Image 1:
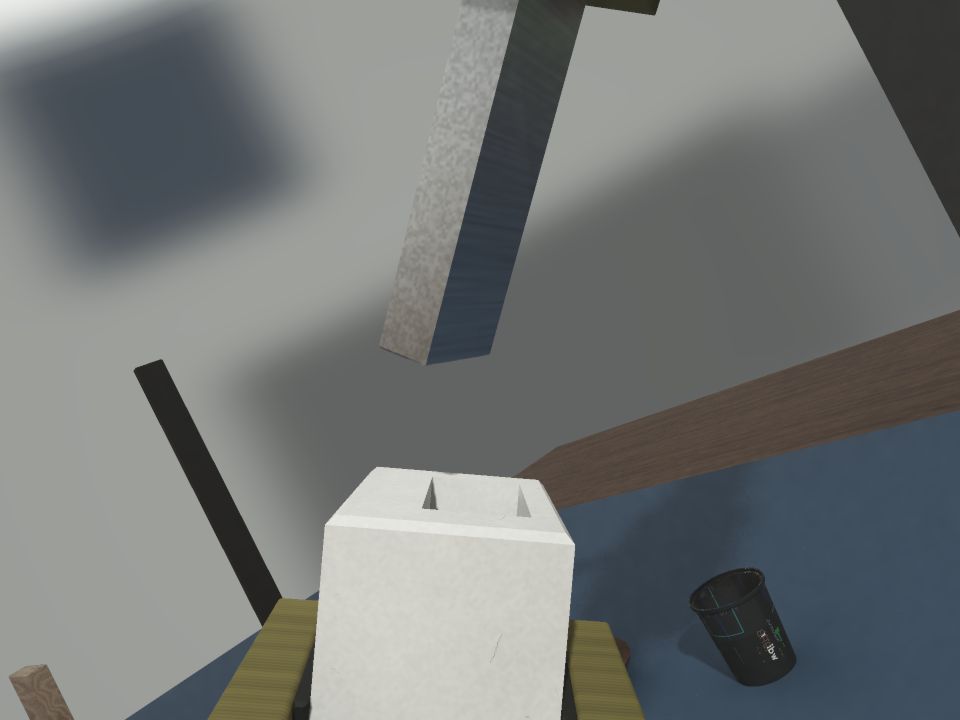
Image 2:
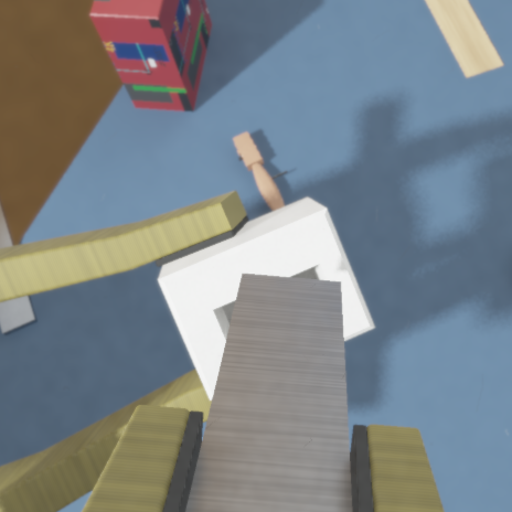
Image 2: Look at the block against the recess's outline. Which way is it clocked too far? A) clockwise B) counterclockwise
A

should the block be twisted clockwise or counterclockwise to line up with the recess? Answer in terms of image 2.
counterclockwise

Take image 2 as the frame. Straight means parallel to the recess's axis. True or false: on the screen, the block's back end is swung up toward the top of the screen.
False

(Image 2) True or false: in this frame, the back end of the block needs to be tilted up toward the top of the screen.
True

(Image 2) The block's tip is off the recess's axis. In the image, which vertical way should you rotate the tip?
Down

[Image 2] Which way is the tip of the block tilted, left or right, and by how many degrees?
Right, 8 degrees

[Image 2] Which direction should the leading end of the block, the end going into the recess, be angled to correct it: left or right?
left

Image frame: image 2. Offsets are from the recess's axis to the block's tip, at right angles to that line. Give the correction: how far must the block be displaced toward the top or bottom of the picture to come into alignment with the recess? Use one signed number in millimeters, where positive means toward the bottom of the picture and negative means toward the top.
+8 mm

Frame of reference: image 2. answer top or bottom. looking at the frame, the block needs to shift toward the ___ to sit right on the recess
bottom
